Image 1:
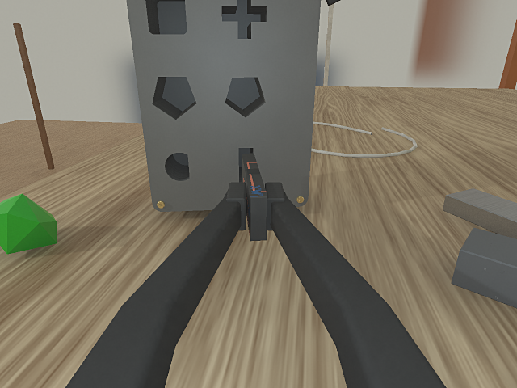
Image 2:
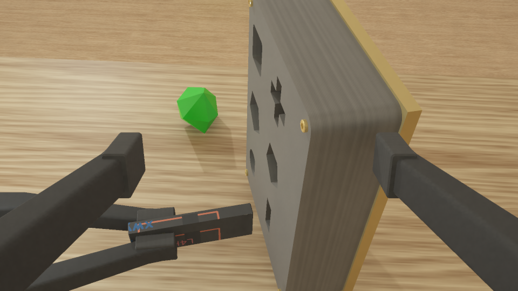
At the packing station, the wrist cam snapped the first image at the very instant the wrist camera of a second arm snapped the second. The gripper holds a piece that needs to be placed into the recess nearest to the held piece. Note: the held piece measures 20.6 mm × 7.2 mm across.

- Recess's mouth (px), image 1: (246, 165)
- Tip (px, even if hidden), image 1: (248, 169)
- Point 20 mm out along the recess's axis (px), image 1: (248, 175)
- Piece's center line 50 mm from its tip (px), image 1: (255, 203)
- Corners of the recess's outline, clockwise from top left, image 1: (238, 148), (253, 147), (253, 181), (239, 182)
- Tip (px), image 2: (251, 218)
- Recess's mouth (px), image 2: (268, 215)
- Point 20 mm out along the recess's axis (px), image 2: (233, 221)
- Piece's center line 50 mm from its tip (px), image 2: (162, 233)
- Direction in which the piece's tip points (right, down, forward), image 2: [0.97, -0.14, 0.18]
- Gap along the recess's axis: 9.9 mm
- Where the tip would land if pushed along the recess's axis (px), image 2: (268, 215)
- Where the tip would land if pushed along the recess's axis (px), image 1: (246, 164)

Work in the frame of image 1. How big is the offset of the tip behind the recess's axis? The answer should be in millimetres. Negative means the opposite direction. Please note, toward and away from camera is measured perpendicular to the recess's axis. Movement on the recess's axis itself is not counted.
-0.2

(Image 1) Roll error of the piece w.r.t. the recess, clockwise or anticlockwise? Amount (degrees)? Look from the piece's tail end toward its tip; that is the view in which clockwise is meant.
0 degrees

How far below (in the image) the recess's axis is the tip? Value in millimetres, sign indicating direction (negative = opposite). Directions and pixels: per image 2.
0.3
